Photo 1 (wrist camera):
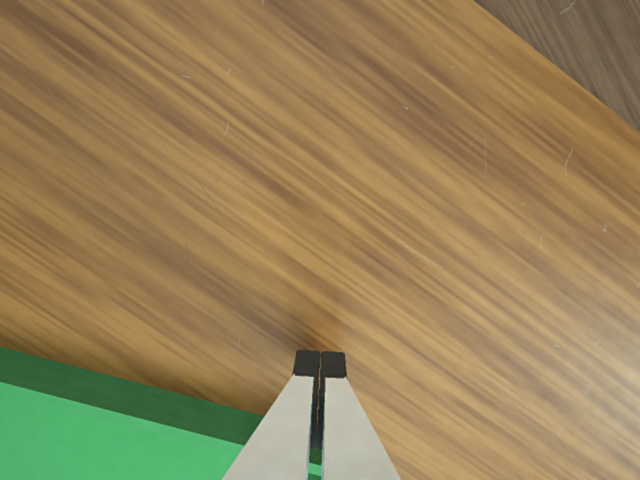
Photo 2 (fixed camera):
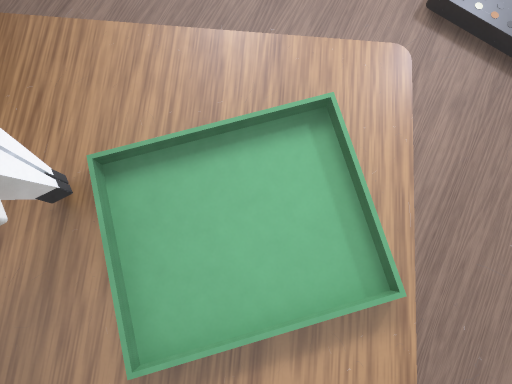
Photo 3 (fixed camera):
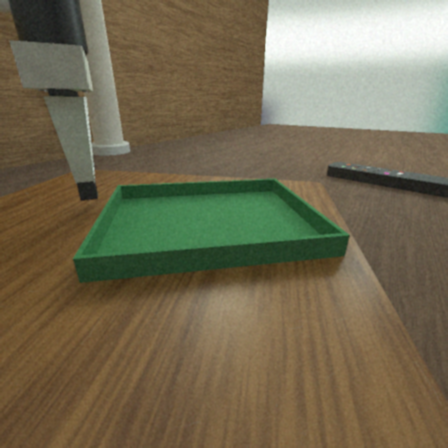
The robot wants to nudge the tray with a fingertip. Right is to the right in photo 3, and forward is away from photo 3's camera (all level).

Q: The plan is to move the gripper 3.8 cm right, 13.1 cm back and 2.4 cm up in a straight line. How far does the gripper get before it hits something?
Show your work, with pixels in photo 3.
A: Path of the gripper's tip: (89, 197) to (50, 229)
Height above the table: 1.2 cm to 3.6 cm
Nothing is in the way.
Answer: All the way
